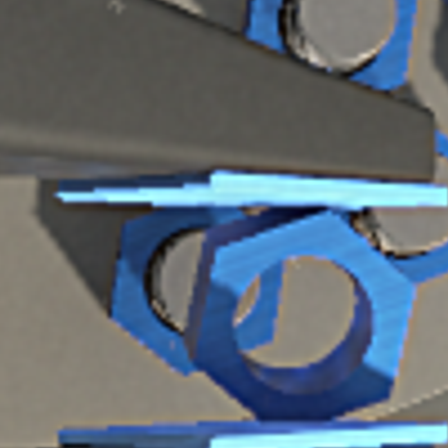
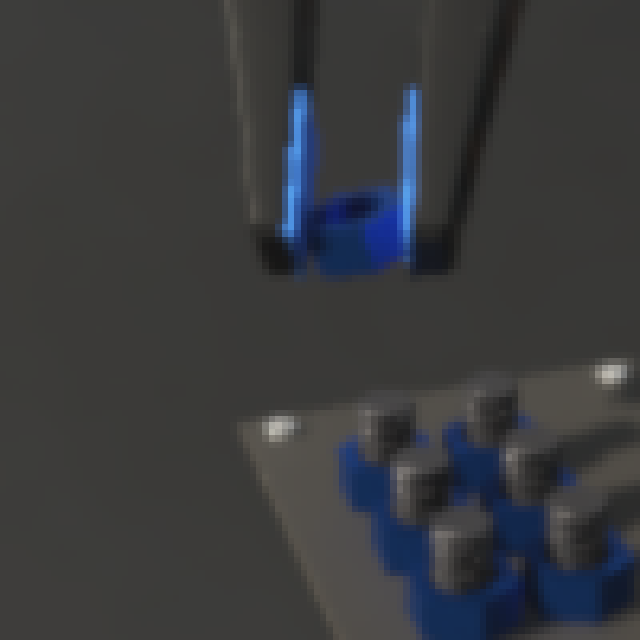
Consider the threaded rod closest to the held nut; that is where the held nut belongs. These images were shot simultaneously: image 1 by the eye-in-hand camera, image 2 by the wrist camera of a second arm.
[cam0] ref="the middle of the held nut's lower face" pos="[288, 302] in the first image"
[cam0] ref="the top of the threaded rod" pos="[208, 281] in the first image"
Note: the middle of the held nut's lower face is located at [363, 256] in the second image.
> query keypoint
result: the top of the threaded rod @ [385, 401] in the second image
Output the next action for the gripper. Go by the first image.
Swing the held nut's back end 12.3° up in the image, pivoting on its leading end. Move the held nut 3 mm left and 2 mm up in the image. Then push it straight on.
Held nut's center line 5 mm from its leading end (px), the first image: [300, 319]
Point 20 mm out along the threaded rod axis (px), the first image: [235, 276]
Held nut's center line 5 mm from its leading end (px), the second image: [353, 222]
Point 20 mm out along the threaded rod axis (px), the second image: [380, 268]
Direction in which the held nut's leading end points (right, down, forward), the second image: [0.25, 0.90, 0.35]
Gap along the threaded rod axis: 23 mm
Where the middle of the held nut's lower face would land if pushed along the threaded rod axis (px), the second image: [371, 411]
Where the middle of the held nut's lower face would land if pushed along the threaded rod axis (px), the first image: [250, 304]
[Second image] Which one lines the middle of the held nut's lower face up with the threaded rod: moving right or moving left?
Right
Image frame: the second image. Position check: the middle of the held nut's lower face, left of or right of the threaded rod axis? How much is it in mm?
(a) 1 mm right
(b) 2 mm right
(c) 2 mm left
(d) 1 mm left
c
